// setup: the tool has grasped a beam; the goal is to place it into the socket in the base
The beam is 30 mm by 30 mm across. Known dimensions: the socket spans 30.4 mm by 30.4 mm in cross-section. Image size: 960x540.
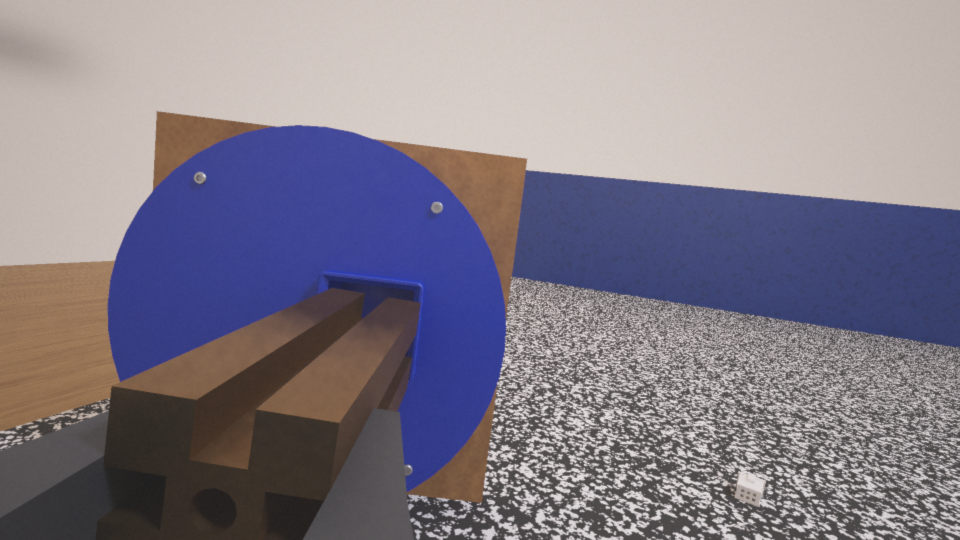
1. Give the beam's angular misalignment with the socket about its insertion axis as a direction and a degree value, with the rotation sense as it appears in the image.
clockwise 3 deg
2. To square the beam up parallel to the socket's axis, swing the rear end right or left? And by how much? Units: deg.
0°
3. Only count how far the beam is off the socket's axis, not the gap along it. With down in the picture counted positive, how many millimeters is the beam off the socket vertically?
2 mm
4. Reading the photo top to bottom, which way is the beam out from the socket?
Toward the bottom
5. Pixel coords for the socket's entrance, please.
[366, 328]
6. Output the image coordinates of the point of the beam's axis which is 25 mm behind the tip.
[350, 359]
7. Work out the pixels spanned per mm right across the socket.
2.9
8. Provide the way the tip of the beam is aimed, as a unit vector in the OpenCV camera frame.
[-0.01, -0.10, 1.00]
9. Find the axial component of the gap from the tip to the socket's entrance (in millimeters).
7
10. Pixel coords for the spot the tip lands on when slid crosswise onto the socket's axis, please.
[361, 333]
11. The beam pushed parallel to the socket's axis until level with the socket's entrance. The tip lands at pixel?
[374, 333]
